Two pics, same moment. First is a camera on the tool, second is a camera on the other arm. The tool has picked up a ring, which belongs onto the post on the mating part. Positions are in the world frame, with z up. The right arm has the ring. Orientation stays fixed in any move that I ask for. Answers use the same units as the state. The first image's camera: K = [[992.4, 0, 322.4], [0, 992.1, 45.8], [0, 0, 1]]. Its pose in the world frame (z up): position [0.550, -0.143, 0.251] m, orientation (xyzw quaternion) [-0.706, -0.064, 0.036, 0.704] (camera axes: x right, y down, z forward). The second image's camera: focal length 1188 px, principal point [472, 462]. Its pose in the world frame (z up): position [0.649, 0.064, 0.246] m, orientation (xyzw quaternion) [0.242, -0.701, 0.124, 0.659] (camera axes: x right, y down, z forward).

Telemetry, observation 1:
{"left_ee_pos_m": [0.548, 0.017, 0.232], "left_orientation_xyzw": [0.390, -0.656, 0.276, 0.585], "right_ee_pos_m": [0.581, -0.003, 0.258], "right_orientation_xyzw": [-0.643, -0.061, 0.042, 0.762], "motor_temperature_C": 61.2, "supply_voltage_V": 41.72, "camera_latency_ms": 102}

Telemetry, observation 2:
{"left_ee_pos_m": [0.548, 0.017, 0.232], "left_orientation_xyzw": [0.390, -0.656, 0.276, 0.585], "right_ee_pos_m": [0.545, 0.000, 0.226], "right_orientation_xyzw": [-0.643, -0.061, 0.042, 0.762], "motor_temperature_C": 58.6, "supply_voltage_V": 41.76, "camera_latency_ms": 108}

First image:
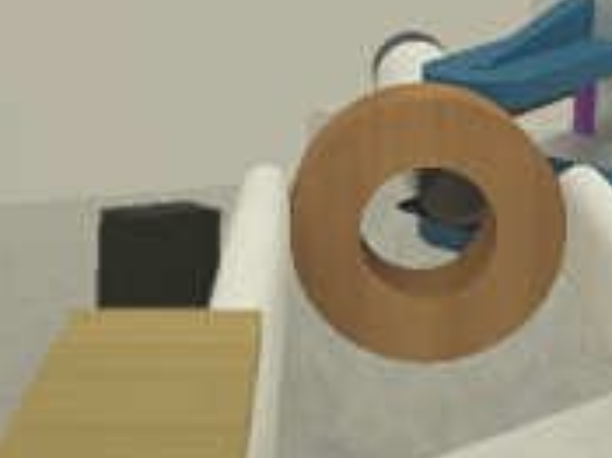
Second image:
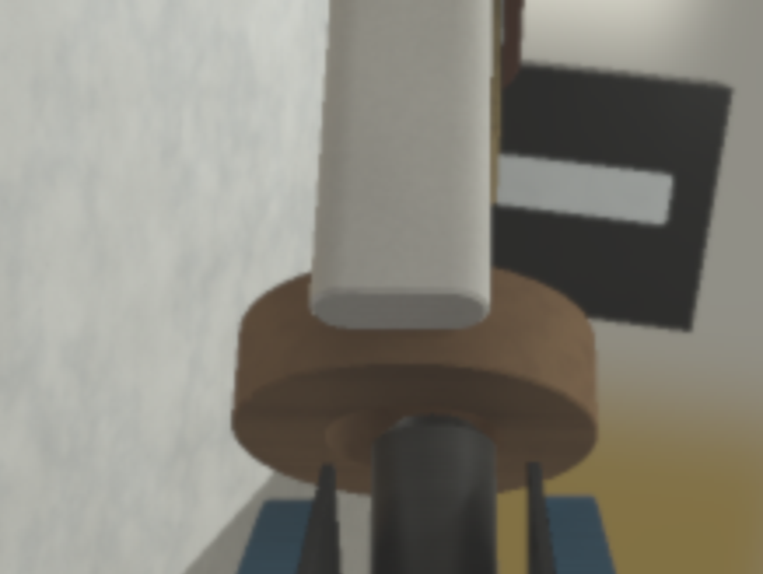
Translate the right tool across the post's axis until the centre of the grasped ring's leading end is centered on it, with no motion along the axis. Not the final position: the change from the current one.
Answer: [0.006, 0.000, 0.002]
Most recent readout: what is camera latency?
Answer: 108 ms
